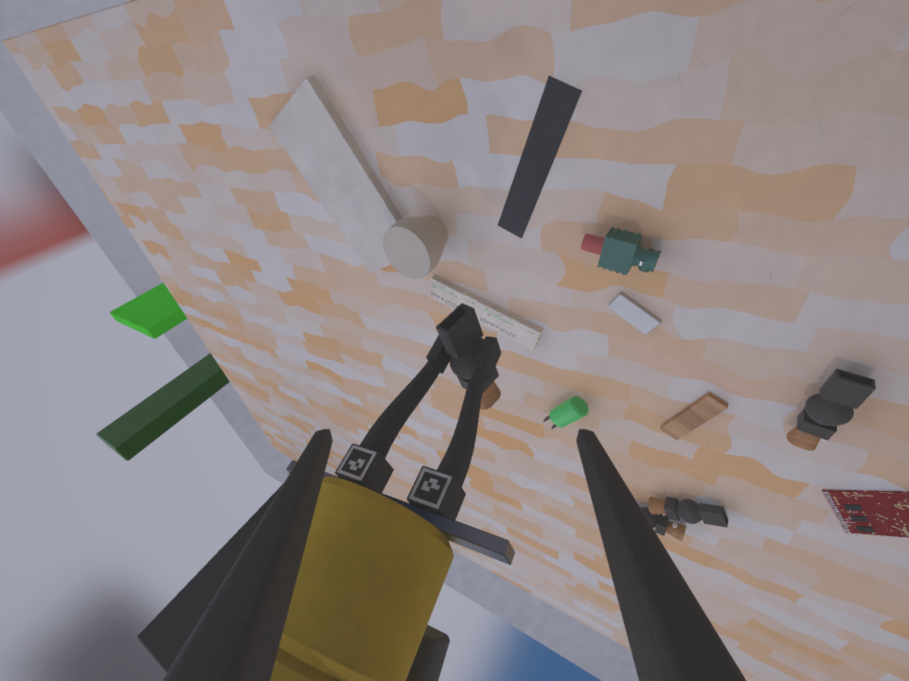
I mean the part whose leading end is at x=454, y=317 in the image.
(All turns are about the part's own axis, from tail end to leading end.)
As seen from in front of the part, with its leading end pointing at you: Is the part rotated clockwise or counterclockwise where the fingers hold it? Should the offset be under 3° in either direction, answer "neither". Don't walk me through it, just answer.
clockwise

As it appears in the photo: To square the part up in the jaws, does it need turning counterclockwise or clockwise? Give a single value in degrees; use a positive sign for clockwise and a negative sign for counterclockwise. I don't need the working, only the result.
-20

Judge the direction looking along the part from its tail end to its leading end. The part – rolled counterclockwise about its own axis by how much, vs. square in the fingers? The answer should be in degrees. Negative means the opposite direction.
20

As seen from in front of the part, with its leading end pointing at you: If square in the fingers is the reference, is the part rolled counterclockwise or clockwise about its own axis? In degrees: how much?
clockwise, 20°
